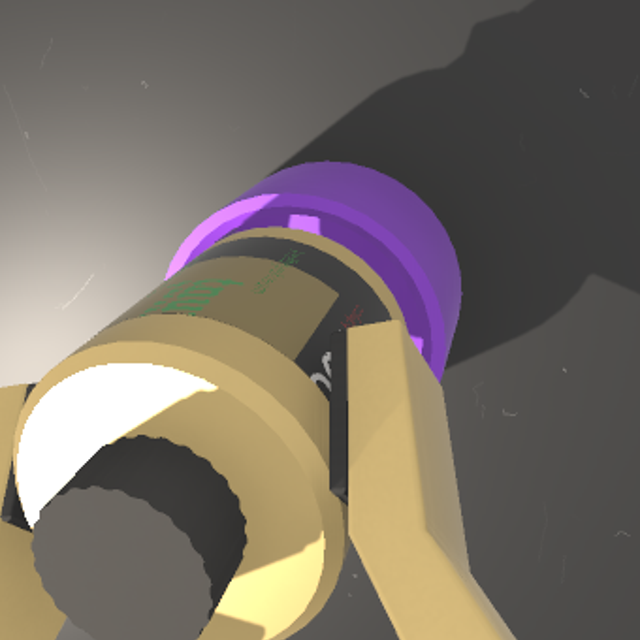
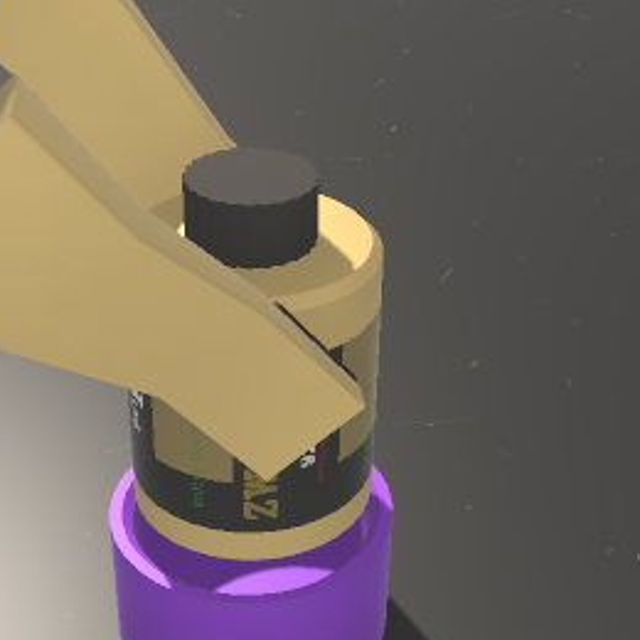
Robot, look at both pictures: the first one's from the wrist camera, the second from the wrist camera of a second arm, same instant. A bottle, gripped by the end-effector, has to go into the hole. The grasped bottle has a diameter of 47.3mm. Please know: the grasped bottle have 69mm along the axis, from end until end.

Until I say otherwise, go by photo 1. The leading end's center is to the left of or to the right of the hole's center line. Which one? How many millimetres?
Left, 0.3 mm
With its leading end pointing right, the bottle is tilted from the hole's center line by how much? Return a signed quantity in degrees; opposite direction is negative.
0
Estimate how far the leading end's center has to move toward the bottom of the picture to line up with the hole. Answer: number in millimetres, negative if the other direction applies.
0.3
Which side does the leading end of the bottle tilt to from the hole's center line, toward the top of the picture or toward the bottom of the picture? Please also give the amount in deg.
0°
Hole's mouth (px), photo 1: (294, 338)
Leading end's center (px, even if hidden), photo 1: (286, 345)
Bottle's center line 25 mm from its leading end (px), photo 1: (243, 404)
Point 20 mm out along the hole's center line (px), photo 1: (262, 382)
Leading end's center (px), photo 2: (253, 488)
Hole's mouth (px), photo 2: (252, 504)
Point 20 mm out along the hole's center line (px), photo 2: (251, 425)
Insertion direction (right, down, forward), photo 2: [-0.04, 0.84, 0.54]
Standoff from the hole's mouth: 4.1 mm
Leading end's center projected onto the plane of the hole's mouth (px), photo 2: (254, 503)
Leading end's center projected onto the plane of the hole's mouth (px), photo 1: (292, 336)
